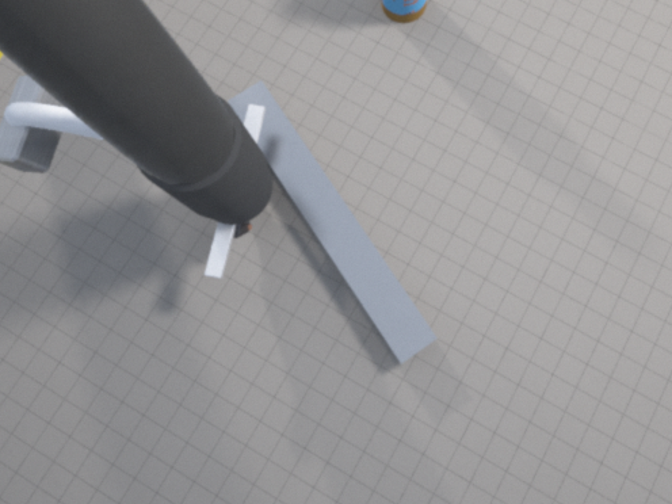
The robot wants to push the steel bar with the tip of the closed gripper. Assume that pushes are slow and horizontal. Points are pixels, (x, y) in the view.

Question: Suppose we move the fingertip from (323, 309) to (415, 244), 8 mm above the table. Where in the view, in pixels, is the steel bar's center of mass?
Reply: (328, 216)

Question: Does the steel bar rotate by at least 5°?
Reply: Yes.
